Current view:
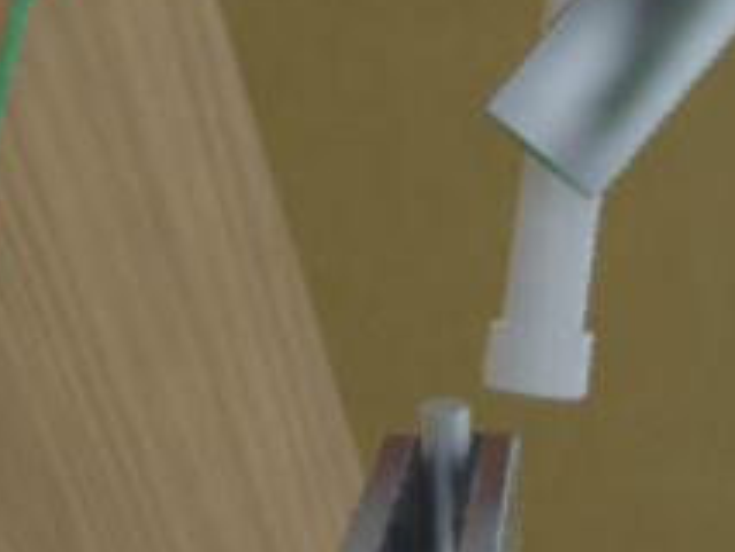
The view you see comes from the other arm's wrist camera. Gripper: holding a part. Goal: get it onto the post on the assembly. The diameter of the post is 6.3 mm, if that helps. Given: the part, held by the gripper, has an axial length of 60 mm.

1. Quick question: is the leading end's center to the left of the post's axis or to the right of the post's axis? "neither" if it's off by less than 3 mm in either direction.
right
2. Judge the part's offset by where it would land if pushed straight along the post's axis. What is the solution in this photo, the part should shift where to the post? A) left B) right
A
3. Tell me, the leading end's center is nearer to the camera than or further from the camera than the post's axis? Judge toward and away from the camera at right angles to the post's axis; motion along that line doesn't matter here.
nearer
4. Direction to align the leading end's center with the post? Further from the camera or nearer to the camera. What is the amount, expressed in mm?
6 mm further
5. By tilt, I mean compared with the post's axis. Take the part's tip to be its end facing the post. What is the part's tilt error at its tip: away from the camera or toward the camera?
The tip is off by 14° toward the camera.
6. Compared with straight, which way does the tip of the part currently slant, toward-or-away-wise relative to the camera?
Toward the camera
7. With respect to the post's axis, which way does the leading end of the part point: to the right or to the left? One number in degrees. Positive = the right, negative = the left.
-9
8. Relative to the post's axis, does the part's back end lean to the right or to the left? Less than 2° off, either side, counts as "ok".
right
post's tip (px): (443, 406)
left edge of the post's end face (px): (419, 407)
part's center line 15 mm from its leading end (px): (549, 272)
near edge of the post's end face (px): (443, 415)
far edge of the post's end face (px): (444, 398)
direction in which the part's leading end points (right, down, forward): [-0.13, 0.99, -0.08]
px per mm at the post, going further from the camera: 2.7
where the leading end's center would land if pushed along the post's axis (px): (533, 419)
